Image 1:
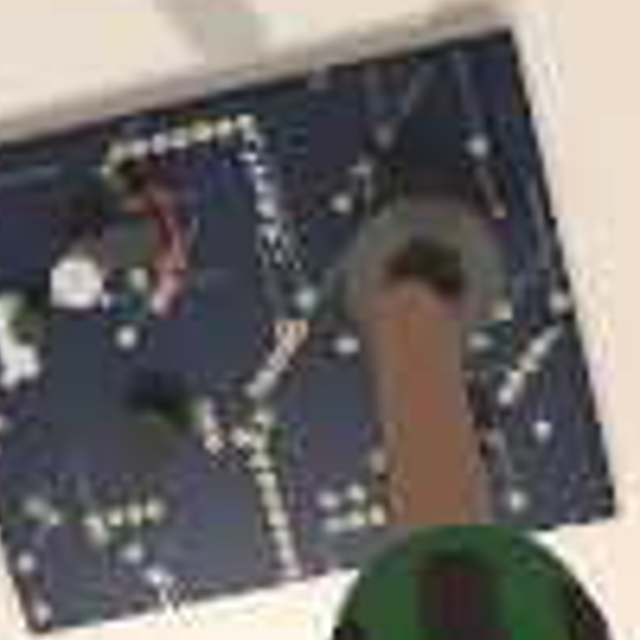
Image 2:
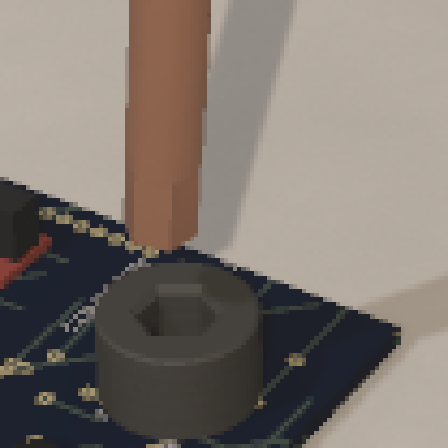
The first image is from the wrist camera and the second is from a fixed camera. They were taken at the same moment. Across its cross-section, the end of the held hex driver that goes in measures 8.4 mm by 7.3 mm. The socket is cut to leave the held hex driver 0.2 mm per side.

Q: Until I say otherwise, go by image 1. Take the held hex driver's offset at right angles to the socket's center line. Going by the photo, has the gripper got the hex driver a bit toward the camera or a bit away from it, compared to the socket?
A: A bit away from the camera, 1.1 mm.
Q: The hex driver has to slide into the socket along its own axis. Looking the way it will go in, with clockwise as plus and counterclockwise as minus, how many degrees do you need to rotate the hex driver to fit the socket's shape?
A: -12°
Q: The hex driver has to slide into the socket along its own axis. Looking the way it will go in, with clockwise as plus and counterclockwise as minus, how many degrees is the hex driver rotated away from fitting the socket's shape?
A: +12°
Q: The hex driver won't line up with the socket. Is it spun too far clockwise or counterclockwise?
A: It's spun 12° too far clockwise.
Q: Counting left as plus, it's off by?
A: 1.1 mm
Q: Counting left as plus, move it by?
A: -1.1 mm
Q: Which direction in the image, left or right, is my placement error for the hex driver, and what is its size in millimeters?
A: Left, 1.1 mm
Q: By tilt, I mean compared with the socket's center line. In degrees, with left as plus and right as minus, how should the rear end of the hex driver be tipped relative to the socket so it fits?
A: +5°
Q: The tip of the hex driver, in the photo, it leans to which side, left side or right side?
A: left
